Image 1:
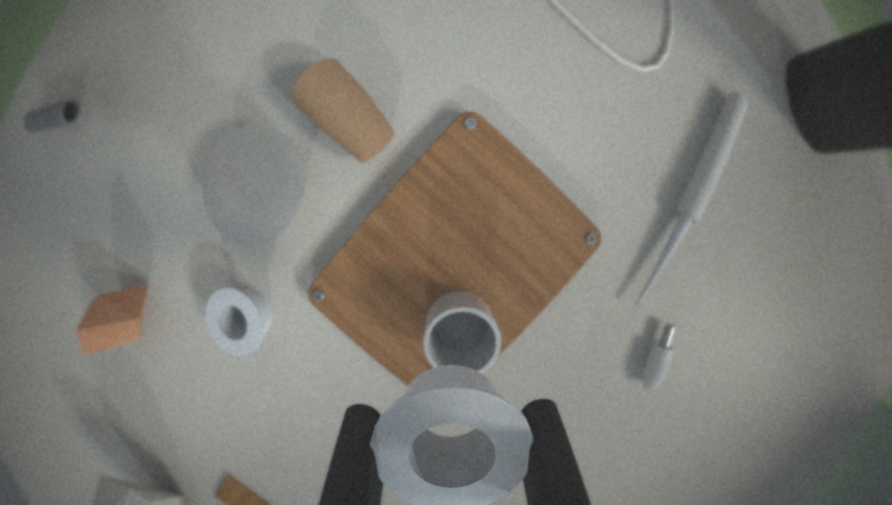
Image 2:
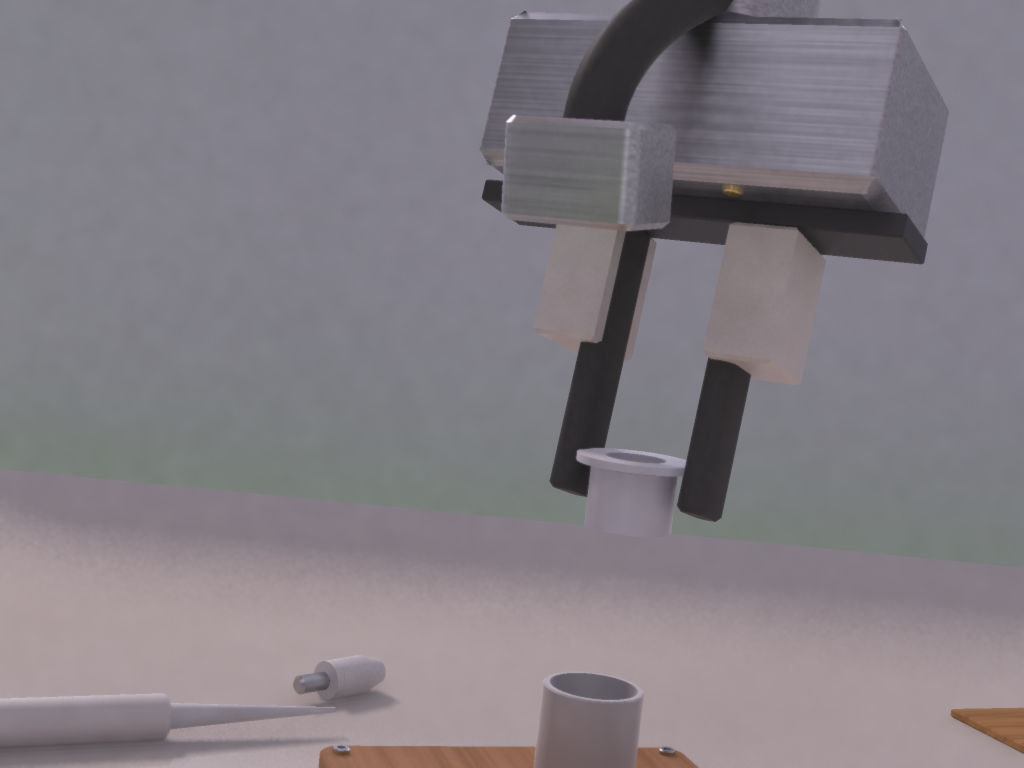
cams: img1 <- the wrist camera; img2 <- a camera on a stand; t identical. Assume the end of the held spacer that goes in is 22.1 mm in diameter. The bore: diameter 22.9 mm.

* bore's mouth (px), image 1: [462, 344]
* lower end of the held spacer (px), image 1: [450, 408]
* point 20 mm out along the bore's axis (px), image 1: [465, 368]
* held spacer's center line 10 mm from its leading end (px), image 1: [451, 433]
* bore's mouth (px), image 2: [593, 686]
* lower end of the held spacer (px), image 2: [627, 527]
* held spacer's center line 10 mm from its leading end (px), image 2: [632, 489]
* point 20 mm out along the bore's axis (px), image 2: [602, 610]
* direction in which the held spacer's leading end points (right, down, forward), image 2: [-0.11, 0.99, 0.09]
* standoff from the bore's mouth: 42 mm
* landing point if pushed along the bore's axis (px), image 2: [608, 690]
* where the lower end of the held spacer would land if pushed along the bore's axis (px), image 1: [449, 343]
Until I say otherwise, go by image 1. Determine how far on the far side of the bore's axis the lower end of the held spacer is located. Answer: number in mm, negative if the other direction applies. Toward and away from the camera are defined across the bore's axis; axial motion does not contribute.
-1
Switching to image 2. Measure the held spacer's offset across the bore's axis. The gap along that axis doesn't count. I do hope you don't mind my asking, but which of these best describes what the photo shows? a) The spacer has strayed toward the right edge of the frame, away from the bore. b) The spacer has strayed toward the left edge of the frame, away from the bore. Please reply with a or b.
a
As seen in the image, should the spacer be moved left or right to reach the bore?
Left
